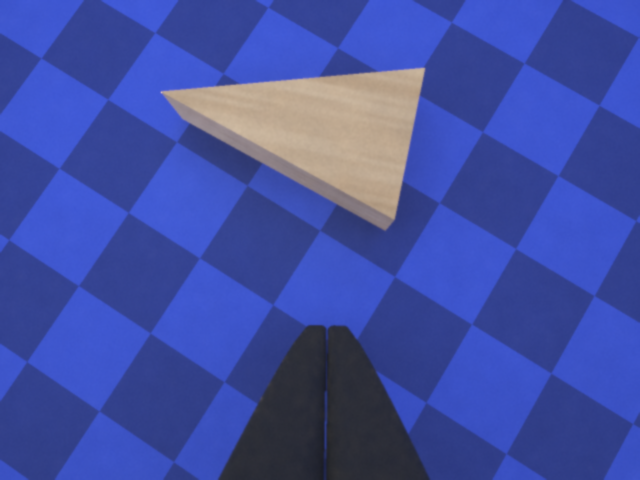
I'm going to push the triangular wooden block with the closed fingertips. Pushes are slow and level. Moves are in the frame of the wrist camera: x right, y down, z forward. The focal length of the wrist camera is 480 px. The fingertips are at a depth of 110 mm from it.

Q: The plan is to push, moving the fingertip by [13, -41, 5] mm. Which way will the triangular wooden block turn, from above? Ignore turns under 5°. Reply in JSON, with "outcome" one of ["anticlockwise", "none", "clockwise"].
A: {"outcome": "anticlockwise"}
